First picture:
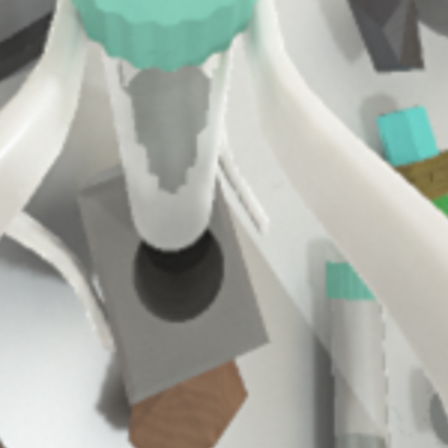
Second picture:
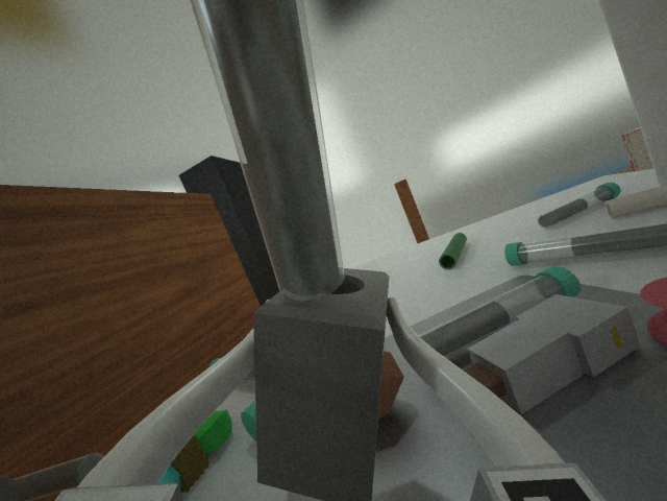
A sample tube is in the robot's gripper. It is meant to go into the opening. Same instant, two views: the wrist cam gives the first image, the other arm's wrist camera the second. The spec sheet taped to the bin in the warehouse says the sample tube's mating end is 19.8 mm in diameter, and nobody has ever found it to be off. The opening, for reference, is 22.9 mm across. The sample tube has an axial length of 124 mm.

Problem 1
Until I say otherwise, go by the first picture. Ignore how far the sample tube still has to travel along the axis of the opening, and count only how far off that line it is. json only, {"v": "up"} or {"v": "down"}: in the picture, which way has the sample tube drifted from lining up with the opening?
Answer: {"v": "up"}
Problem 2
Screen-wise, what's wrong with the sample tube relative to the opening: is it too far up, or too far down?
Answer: It's too far up on the screen.
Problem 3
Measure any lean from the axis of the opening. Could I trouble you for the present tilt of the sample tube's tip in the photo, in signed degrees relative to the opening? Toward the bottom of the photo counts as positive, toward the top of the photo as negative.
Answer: +20°
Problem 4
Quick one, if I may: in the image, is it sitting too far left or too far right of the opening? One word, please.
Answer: left
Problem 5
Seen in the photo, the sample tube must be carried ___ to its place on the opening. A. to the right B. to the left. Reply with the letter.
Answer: A
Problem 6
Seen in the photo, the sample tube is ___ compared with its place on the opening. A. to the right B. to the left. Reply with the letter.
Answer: B
